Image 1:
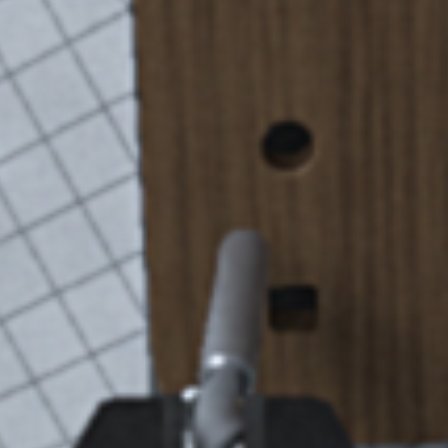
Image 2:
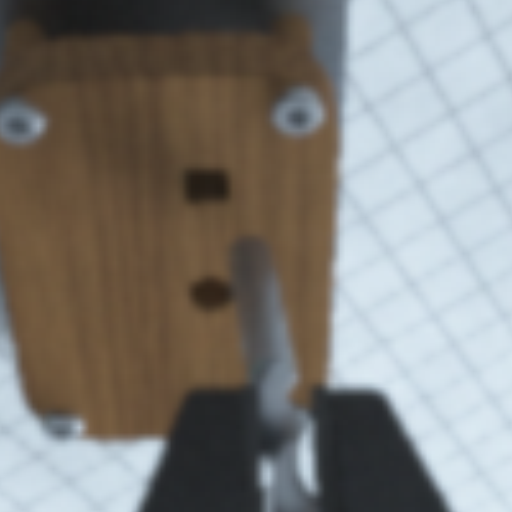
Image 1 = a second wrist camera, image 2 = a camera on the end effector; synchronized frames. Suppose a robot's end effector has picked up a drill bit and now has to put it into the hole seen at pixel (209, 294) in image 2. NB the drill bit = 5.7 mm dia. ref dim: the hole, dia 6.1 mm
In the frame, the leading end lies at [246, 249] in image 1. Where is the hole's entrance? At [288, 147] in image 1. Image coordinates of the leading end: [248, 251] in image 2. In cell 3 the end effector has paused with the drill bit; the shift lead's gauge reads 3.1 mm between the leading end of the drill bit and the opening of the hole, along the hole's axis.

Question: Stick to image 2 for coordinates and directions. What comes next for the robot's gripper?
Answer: Swing the drill bit's back end 4° left and 11° to the far side, pivoting on its leading end. Shift the drill bit 5 mm left and 11 mm to the far side. Then push it straight in.
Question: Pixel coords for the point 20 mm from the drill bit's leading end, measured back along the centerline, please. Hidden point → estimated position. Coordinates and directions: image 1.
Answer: [232, 342]
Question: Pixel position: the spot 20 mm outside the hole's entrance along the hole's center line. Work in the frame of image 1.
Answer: [291, 196]
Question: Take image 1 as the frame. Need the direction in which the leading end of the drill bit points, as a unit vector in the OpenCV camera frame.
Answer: [0.11, -0.42, 0.90]
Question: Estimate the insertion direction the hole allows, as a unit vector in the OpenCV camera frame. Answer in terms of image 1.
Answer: [0.05, -0.24, 0.97]
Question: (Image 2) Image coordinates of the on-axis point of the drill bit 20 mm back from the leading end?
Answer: [265, 342]
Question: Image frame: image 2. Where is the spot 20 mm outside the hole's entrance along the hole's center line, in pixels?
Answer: [212, 407]
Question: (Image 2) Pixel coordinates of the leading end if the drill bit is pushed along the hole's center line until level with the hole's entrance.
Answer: [247, 234]
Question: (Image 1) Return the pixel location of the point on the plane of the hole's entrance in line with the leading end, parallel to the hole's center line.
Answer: [246, 240]
